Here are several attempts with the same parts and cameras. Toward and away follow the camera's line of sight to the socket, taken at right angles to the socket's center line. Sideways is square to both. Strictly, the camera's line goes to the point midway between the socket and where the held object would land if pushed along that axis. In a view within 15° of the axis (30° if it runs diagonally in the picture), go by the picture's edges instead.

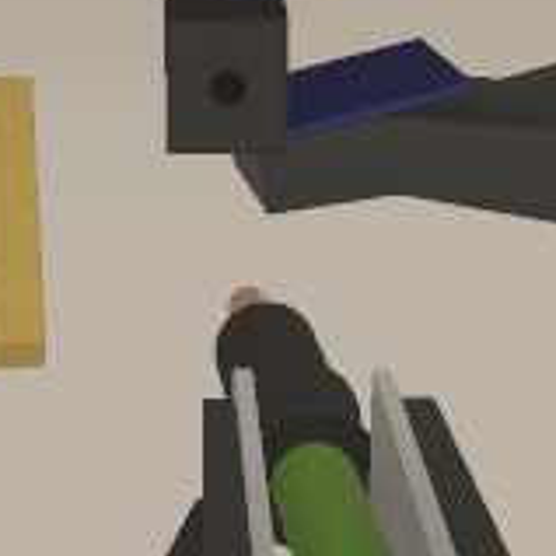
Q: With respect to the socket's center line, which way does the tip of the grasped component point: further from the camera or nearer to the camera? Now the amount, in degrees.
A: 4° further
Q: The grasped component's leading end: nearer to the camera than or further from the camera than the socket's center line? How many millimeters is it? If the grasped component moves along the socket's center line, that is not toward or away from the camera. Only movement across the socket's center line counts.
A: 4 mm further

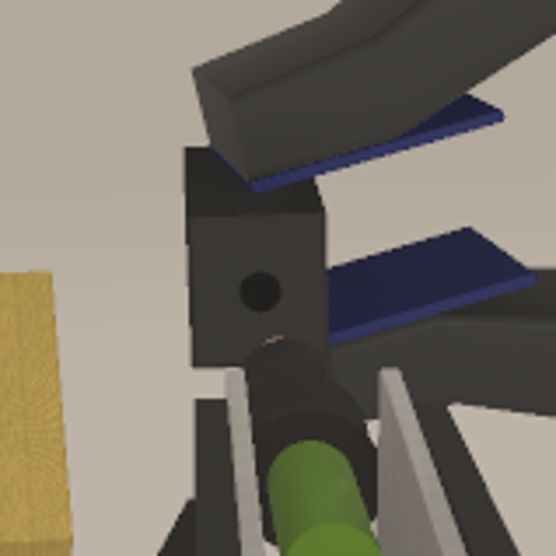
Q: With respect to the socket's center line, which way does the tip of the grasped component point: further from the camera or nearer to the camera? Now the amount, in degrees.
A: 6° further
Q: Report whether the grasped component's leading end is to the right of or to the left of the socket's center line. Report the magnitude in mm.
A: 1 mm right
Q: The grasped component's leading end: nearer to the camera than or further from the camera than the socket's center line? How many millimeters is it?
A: 1 mm nearer

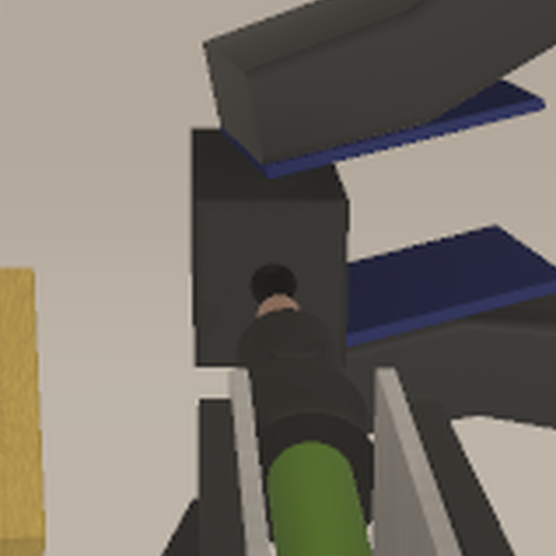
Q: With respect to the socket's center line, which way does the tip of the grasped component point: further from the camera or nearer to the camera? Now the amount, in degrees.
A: 0°
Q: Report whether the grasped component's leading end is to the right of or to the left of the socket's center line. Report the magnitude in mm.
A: 0 mm
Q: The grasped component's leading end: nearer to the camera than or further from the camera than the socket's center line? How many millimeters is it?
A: 0 mm

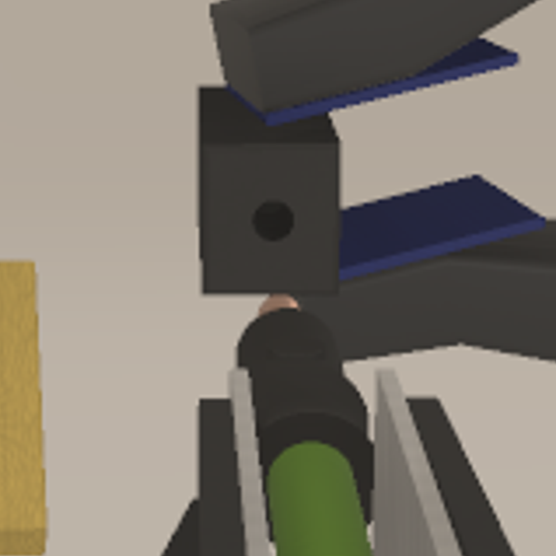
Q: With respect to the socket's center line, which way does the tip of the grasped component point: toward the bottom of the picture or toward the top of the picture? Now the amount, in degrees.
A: 0°
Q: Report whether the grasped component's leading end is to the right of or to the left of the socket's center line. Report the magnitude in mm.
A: 1 mm left
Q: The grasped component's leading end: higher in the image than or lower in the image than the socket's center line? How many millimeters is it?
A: 1 mm lower

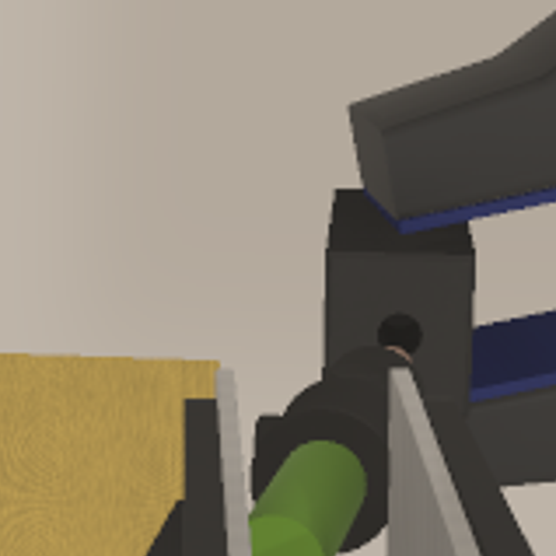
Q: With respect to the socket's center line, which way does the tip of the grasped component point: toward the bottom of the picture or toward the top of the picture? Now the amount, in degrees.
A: 3° down
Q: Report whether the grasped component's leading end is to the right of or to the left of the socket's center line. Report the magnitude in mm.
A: 1 mm left
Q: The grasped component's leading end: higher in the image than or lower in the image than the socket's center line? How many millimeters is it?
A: 1 mm higher

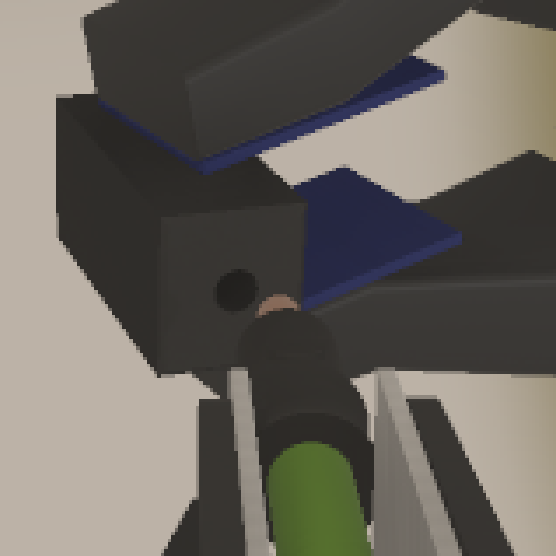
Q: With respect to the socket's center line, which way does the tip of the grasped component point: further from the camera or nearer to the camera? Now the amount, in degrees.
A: 18° further
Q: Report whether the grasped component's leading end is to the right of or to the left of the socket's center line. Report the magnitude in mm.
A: 1 mm right
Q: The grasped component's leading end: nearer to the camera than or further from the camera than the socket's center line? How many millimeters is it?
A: 1 mm nearer

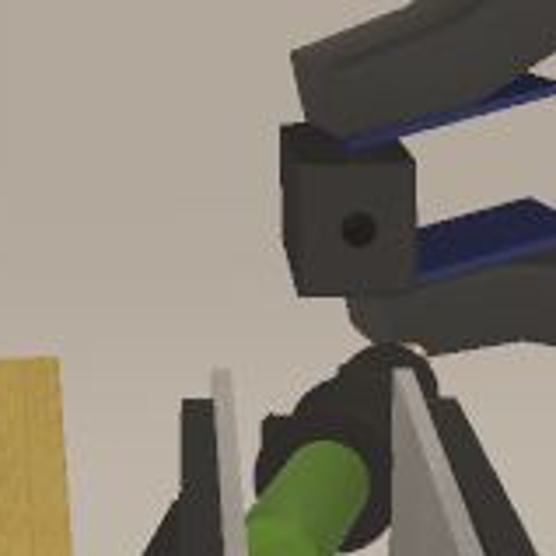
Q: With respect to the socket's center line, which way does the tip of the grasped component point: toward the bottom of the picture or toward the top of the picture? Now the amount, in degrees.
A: 3° down
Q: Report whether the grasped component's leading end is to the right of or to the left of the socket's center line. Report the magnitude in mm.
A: 1 mm left
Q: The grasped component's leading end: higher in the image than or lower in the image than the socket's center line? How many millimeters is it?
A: 0 mm

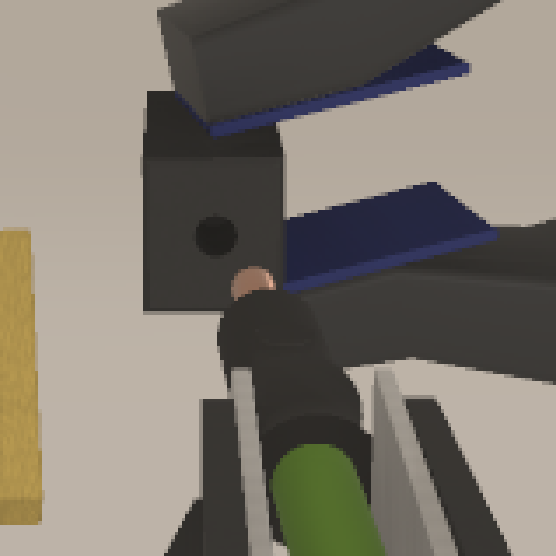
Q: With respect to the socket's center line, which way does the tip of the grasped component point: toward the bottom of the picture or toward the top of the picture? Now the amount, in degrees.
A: 3° up
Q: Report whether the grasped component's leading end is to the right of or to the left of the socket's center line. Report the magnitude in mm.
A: 3 mm right
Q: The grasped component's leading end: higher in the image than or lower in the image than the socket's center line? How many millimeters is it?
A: 2 mm higher
